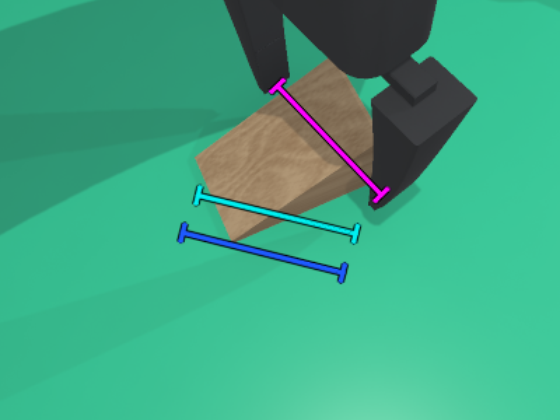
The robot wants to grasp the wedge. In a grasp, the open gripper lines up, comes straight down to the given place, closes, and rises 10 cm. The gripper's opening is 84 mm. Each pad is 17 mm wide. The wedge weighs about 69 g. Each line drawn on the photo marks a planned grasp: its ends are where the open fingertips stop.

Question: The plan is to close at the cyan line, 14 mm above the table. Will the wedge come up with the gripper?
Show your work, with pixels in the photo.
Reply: Open fingertips: [198, 195] and [355, 233]
Way in: clear.
The fingers overlap it by 8 mm from their tips.
They meet a corner or a slope.
That's too steep for friction to hold.
Answer: No
